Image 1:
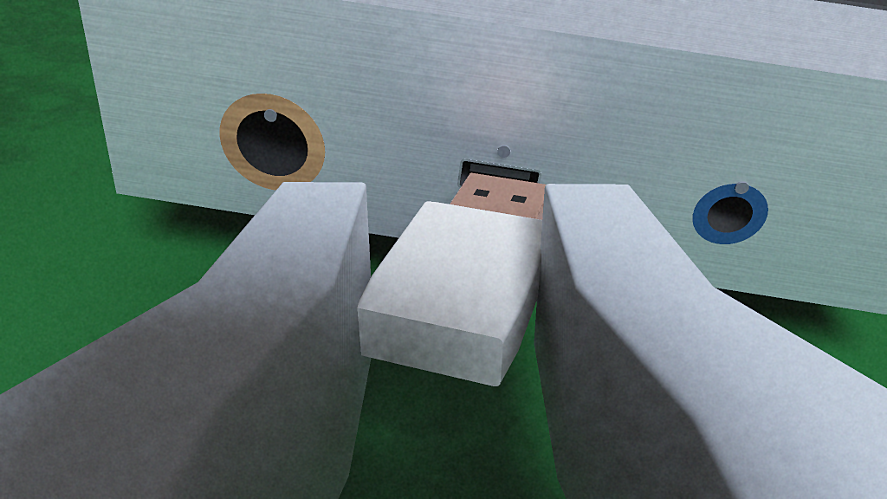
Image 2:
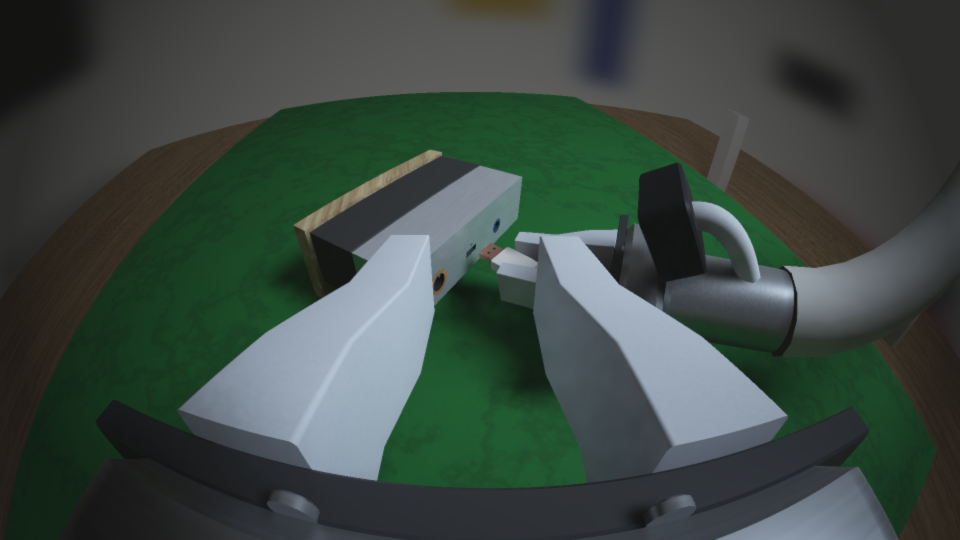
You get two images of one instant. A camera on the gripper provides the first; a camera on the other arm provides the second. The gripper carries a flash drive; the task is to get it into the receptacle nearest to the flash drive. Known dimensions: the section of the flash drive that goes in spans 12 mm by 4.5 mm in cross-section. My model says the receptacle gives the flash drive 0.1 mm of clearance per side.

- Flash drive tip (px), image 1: (509, 191)
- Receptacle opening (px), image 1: (498, 179)
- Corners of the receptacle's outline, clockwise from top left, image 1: (462, 160), (539, 172), (534, 197), (459, 185)
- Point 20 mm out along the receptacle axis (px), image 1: (490, 251)
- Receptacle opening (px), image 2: (471, 250)
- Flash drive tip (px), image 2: (484, 249)
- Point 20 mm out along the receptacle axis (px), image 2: (498, 260)
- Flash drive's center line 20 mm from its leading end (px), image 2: (509, 262)
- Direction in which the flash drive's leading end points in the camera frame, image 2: [-0.75, -0.43, 0.50]
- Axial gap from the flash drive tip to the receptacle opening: 9 mm
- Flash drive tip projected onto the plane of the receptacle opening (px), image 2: (472, 245)
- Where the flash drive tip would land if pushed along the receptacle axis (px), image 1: (511, 161)
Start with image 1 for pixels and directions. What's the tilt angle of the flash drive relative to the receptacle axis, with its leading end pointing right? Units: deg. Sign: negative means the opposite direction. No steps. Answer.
12
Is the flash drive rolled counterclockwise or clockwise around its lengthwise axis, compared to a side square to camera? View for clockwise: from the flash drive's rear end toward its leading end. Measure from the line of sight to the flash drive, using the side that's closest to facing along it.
Counterclockwise
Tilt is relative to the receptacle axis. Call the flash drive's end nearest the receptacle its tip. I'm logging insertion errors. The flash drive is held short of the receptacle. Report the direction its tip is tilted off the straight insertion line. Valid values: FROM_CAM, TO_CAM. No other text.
FROM_CAM
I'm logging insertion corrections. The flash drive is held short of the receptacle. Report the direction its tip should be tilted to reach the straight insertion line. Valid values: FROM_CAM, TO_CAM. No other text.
TO_CAM
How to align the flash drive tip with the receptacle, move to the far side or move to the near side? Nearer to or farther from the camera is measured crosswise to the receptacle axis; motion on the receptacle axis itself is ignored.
Far side
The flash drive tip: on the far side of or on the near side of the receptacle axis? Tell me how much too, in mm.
Near side, 3 mm
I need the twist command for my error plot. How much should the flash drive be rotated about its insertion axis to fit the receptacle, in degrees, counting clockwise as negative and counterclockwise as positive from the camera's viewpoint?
-6°
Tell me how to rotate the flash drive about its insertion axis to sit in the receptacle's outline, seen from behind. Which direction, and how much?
Clockwise, 6 degrees
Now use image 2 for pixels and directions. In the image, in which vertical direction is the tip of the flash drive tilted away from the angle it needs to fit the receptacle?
Up
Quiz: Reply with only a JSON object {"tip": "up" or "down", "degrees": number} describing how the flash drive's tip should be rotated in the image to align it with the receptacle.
{"tip": "down", "degrees": 6}
